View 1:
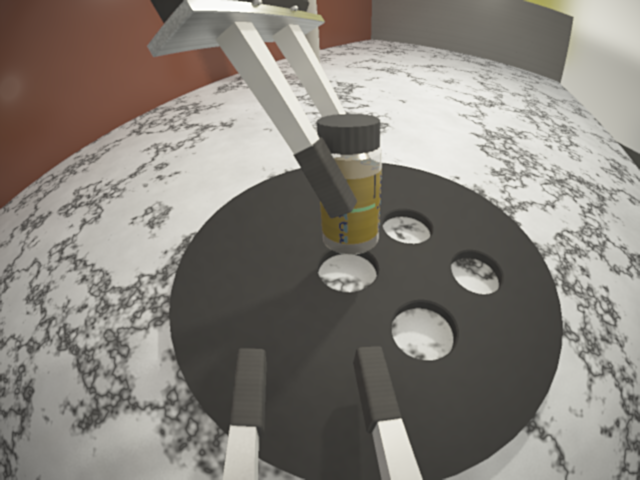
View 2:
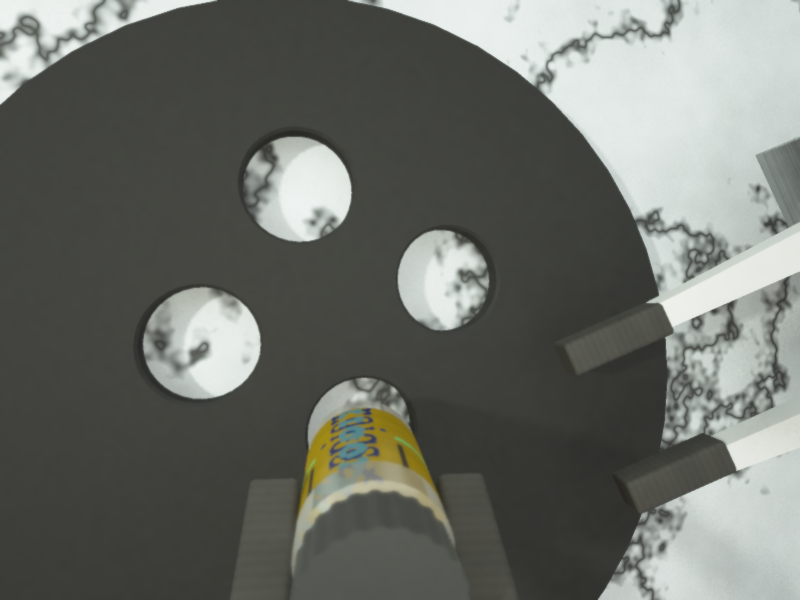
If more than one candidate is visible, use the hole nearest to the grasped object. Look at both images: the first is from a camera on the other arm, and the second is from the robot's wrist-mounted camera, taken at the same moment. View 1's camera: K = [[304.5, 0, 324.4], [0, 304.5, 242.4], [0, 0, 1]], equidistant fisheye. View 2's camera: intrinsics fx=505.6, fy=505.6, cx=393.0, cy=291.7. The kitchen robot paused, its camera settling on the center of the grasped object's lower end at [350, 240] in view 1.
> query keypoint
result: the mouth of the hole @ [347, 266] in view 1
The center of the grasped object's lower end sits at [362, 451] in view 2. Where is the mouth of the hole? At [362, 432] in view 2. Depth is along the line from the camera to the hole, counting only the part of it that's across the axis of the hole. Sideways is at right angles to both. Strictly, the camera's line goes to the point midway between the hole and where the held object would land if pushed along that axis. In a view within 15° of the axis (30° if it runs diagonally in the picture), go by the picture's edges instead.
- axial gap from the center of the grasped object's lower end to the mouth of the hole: 18.2 mm
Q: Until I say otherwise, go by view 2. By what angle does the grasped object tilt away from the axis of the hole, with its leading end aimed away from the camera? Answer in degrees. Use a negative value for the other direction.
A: -0.5
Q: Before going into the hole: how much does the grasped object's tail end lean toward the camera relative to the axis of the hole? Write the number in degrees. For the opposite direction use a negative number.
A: -0.5
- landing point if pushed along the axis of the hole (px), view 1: [349, 263]
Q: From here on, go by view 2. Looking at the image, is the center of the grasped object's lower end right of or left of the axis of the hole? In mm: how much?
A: left, 2.8 mm
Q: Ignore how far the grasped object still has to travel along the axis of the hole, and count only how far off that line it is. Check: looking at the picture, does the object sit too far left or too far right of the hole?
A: Too far left
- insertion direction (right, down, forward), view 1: [0.02, 0.72, 0.69]
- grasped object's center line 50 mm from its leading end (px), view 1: [349, 150]
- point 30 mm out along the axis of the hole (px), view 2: [382, 464]
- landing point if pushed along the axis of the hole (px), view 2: [353, 433]
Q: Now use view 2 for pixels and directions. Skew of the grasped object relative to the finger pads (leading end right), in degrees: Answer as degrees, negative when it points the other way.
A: +0.8
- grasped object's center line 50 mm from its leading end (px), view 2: [374, 558]
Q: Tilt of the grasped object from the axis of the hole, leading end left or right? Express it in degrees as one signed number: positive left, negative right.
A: -8.3
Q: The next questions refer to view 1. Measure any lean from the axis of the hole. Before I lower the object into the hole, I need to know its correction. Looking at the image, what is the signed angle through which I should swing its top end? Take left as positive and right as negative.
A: -2.9°
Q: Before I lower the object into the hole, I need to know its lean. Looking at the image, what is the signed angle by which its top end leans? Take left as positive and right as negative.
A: 2.9°
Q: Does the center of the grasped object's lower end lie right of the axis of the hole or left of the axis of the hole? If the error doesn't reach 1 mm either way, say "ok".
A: ok
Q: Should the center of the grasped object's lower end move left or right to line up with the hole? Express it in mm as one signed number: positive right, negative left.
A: -0.6
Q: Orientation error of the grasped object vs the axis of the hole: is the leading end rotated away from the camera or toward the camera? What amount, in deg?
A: toward, 7.8 degrees
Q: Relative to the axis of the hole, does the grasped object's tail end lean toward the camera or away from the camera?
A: away
